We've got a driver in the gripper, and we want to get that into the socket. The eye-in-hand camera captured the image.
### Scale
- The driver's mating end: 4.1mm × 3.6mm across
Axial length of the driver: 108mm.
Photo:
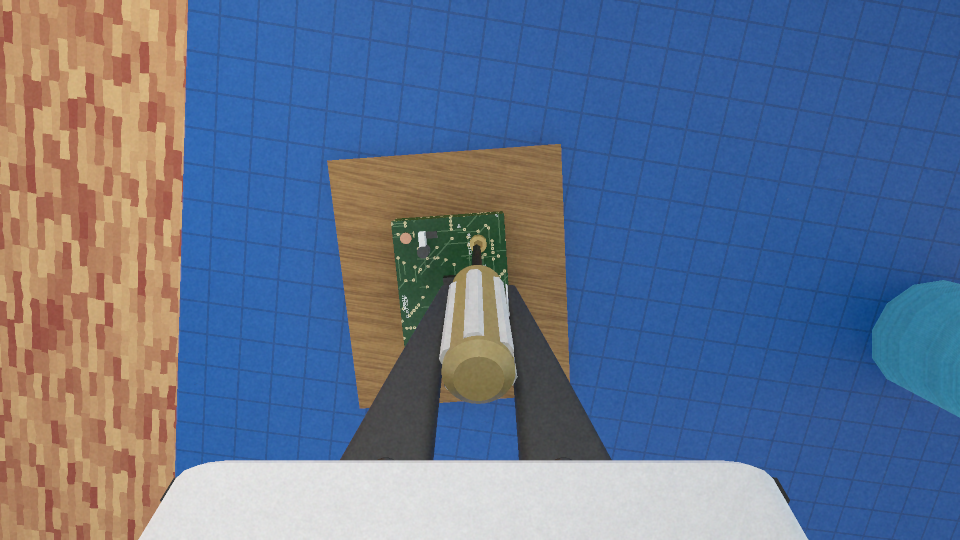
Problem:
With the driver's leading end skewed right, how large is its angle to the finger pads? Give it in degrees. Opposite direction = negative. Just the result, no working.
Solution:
-1
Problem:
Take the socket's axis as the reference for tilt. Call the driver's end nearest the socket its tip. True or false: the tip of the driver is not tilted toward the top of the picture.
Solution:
False
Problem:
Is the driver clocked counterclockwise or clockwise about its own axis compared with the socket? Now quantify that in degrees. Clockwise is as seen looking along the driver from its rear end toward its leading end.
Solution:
Can't tell exactly from this view: somewhere between 25 degrees clockwise and 3 degrees counterclockwise. I'd look again from closer, or from another side.
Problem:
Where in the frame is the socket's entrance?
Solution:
(478, 244)
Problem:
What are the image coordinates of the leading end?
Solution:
(476, 248)
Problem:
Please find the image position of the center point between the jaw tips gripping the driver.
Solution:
(478, 289)
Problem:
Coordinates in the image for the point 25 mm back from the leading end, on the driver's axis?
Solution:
(477, 266)
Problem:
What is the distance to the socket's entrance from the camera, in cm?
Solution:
22.5 cm
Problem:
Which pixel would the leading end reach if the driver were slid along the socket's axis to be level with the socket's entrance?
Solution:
(476, 245)
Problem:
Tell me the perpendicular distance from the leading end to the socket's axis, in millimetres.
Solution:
0.8 mm
